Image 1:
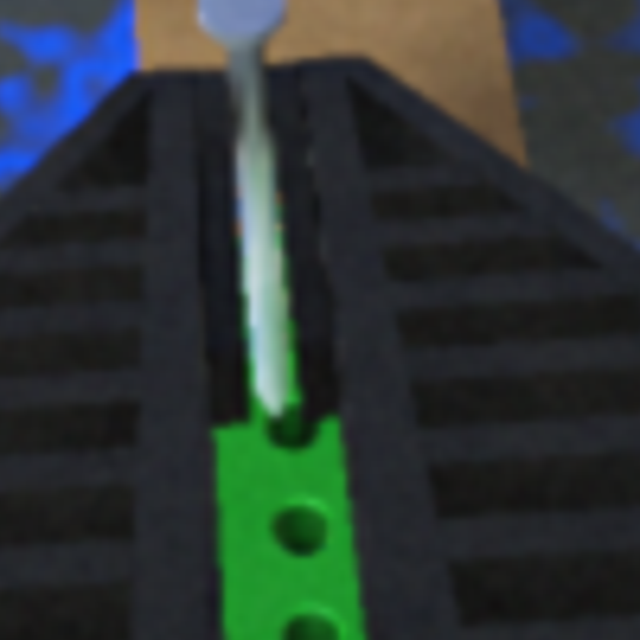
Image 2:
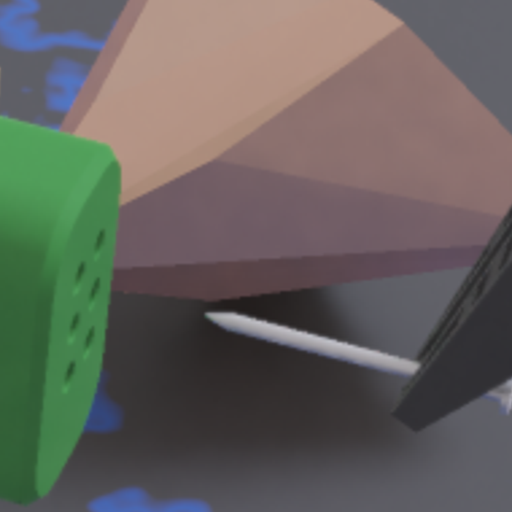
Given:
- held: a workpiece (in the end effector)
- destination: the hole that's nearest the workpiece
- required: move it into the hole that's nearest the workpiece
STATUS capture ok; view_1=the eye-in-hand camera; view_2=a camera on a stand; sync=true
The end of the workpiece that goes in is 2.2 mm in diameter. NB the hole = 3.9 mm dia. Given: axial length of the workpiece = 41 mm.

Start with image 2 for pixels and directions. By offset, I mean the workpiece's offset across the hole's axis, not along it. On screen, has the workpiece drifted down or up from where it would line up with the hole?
Up
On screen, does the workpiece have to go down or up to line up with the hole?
Down
